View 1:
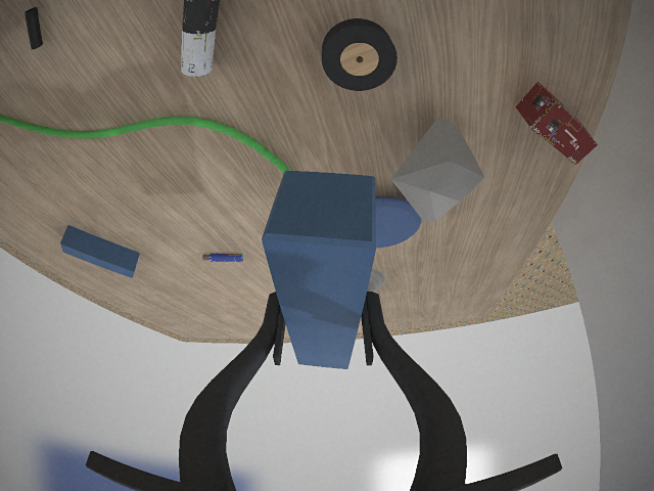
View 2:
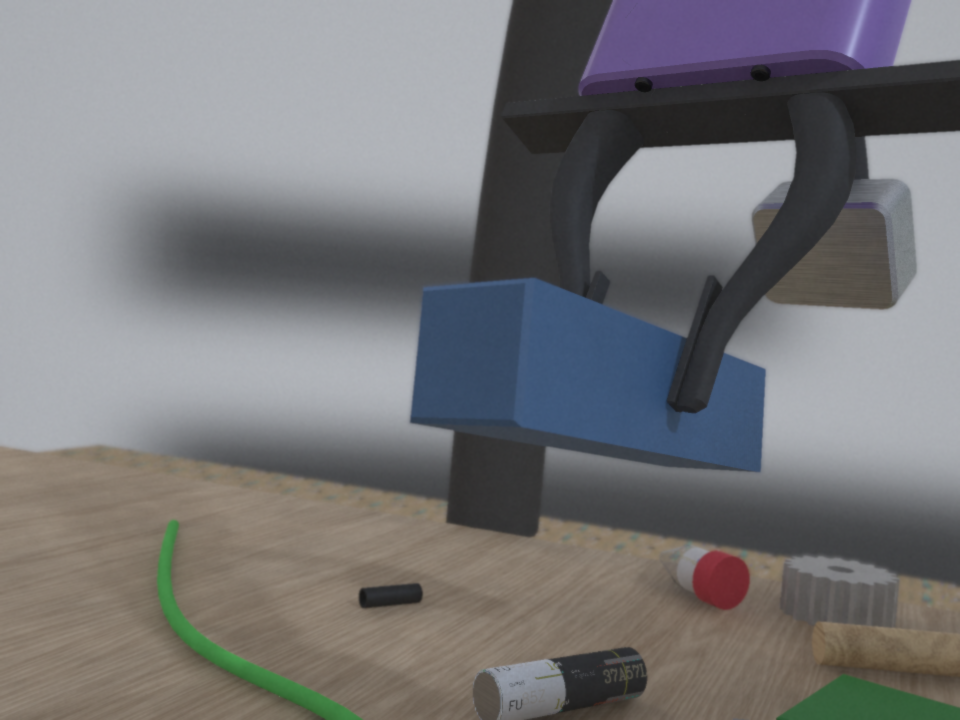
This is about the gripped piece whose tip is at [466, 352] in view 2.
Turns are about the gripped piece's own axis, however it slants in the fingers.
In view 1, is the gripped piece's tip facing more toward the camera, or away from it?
Away
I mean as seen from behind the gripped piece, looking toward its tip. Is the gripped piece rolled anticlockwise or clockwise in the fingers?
Clockwise
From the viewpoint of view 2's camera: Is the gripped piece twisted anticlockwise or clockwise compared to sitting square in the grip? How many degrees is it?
6° anticlockwise
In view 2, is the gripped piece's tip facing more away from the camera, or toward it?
Toward
